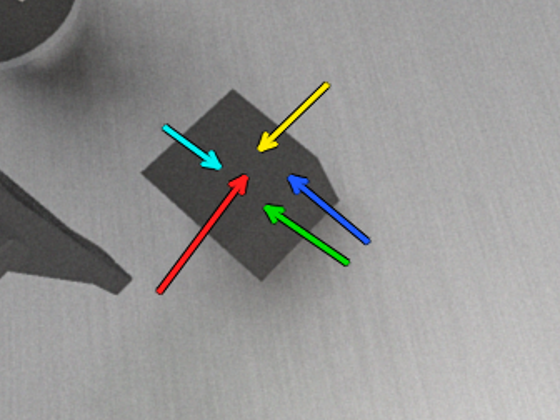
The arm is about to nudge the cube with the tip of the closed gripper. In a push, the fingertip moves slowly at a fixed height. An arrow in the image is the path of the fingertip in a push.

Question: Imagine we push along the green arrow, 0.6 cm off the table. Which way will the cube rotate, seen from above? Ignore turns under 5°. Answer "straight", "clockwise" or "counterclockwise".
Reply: straight
